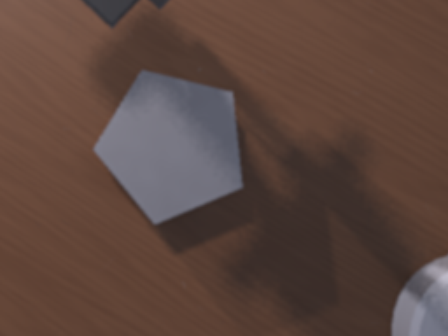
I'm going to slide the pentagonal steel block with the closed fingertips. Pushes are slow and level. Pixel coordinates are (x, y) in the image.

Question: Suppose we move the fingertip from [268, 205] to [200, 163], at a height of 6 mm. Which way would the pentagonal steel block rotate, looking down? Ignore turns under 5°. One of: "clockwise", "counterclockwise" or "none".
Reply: none

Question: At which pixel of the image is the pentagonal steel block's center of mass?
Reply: [169, 142]
